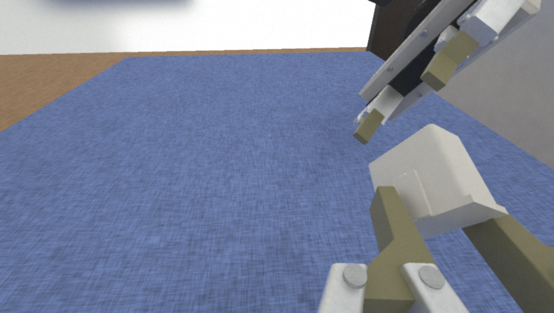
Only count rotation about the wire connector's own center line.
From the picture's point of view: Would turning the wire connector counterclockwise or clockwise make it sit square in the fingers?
Counterclockwise
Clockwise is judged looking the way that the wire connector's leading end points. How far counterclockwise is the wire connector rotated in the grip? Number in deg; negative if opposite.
-26.6
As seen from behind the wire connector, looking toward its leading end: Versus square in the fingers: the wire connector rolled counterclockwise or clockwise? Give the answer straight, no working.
Clockwise
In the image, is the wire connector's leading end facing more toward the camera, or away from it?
Away
